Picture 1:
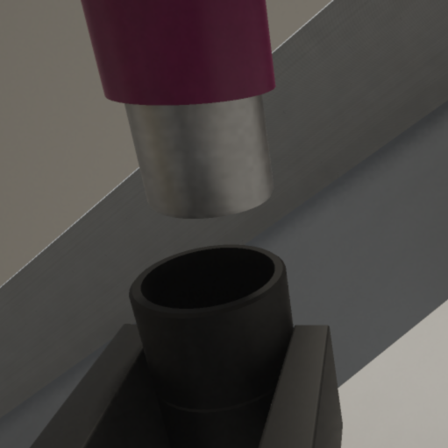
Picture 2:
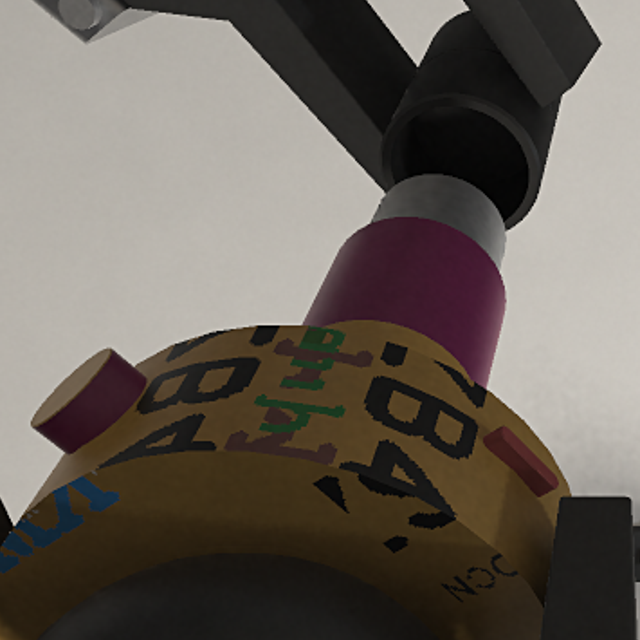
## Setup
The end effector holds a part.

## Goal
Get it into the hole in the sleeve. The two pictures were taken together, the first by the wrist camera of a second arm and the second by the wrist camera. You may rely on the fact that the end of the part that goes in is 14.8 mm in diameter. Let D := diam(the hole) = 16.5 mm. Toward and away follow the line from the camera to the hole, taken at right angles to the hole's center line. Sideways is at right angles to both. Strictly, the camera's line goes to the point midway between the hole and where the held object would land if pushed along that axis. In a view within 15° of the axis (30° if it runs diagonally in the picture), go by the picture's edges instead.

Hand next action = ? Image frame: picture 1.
Move the part 2.1 mm to the left and 0.7 mm nearer to the camera. Then slide it straight in.
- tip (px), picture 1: (213, 196)
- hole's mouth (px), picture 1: (210, 275)
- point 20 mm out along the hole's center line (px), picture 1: (180, 123)
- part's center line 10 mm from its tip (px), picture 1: (199, 116)
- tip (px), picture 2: (441, 230)
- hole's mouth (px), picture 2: (460, 171)
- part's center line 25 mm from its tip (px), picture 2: (394, 360)
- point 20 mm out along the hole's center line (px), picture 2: (428, 257)
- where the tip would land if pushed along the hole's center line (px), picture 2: (457, 187)
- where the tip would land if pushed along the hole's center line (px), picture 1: (226, 269)
